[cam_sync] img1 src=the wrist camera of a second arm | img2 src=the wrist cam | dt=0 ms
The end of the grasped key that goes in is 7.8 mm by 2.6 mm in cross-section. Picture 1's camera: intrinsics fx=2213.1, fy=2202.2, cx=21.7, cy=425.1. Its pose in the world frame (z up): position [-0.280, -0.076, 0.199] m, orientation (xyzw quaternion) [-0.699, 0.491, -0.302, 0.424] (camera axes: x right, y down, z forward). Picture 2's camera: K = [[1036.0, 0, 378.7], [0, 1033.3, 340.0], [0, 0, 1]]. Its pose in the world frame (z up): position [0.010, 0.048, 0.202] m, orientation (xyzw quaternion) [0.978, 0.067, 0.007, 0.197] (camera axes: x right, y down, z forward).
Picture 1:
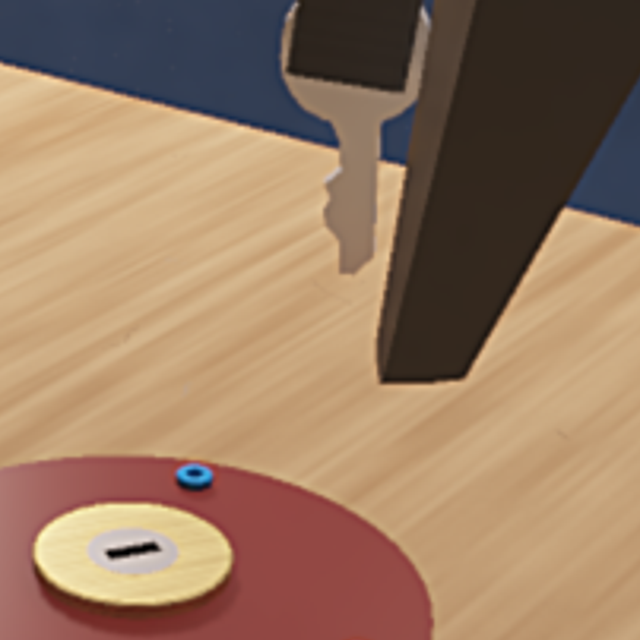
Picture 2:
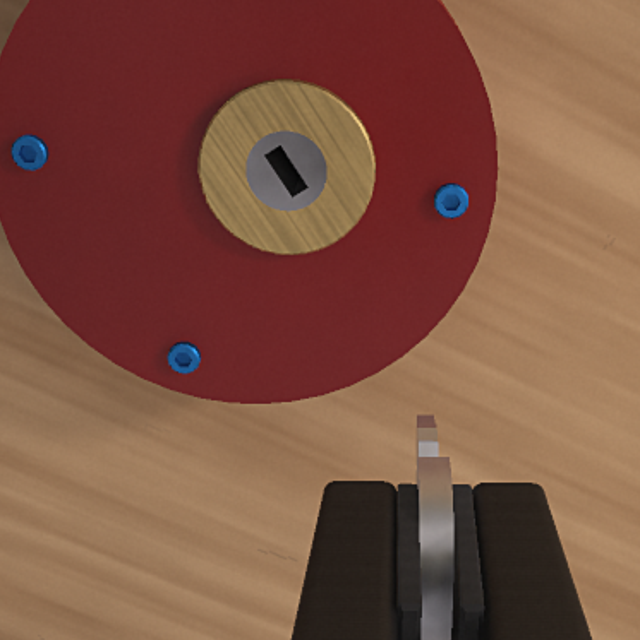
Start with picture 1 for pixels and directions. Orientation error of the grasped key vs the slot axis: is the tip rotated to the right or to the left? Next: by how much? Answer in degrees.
2° right

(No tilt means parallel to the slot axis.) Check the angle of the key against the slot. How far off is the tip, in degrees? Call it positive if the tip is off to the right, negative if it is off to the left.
+2°

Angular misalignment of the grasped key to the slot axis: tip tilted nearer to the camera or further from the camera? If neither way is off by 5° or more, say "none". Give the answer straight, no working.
none

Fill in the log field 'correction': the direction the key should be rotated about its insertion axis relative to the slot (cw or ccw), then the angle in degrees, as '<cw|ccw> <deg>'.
ccw 32

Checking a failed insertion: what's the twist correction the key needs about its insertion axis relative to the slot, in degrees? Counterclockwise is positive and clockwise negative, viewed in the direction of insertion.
32°

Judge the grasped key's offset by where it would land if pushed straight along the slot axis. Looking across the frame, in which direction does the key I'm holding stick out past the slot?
To the right.

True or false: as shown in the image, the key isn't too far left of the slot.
True

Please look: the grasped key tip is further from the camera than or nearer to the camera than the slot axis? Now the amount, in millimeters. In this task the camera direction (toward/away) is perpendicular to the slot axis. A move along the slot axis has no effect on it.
20 mm further

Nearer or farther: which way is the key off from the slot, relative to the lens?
Farther
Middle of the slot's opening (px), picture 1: (132, 551)
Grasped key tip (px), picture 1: (346, 271)
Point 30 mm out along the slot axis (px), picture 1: (138, 373)
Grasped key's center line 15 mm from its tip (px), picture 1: (350, 177)
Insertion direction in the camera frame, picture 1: [-0.01, 0.89, 0.46]
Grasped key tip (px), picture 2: (425, 422)
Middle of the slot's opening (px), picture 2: (286, 171)
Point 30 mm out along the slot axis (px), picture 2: (266, 220)
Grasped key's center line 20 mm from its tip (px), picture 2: (429, 489)
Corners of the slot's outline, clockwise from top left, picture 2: (264, 155), (280, 144), (308, 187), (292, 197)
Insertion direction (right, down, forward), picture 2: [0.01, -0.39, 0.92]
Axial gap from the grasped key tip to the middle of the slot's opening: 39 mm
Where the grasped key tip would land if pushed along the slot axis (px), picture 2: (419, 322)
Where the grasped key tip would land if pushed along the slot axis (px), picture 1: (328, 498)
